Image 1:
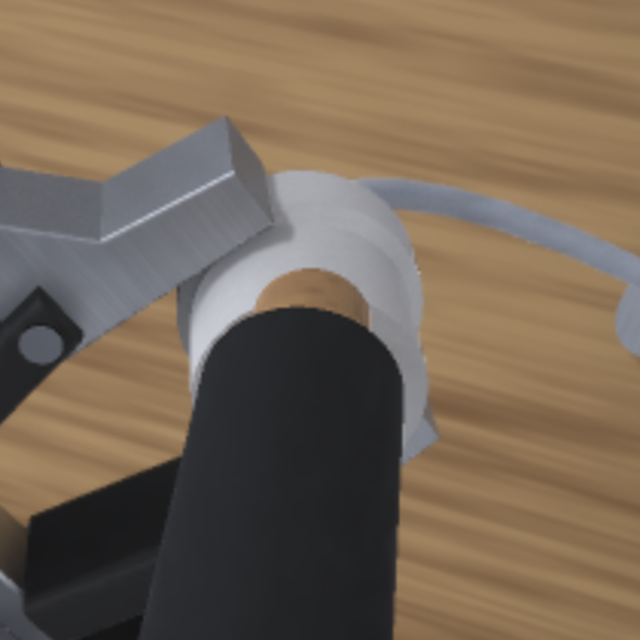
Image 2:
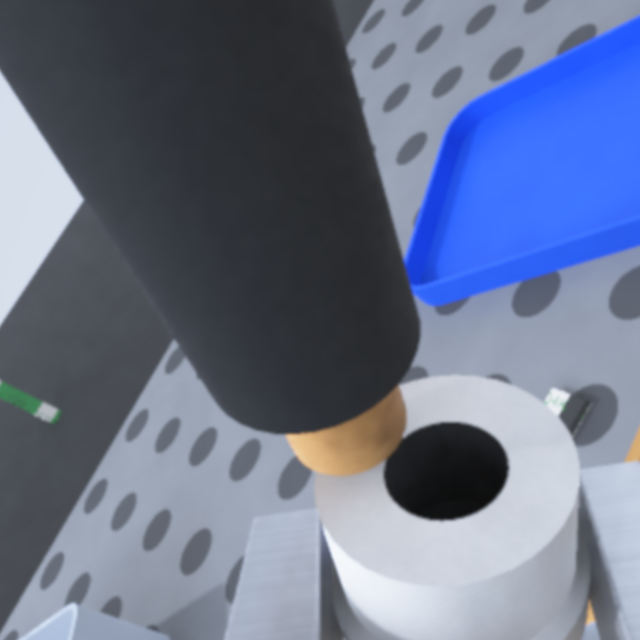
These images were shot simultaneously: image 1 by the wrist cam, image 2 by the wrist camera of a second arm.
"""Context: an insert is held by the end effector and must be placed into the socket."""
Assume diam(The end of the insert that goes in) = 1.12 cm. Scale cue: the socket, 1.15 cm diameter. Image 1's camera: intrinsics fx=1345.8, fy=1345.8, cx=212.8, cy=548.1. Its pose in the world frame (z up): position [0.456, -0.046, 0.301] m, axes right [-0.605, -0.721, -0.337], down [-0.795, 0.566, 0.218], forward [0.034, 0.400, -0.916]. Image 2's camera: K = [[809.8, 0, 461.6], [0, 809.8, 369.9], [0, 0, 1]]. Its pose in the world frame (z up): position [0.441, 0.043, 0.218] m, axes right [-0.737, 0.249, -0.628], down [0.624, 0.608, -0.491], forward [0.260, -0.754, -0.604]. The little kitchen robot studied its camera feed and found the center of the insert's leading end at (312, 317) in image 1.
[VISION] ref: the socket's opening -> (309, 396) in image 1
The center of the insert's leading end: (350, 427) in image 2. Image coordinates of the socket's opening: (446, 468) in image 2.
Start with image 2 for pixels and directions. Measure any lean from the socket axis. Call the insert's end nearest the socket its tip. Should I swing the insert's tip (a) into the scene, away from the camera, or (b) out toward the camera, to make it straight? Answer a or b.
b
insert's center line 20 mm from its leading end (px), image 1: (294, 446)
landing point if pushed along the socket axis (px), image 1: (311, 310)

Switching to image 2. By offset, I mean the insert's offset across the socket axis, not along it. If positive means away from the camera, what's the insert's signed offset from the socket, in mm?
+6 mm

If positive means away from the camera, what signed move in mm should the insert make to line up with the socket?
-6 mm

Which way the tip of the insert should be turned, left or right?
It should be turned to the left.

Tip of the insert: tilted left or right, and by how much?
Right by 5°
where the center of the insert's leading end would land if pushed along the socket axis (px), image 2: (352, 435)
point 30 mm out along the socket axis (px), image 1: (334, 605)
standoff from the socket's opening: 1 mm

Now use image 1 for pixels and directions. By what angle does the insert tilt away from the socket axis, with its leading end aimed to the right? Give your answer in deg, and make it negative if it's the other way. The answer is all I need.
+8
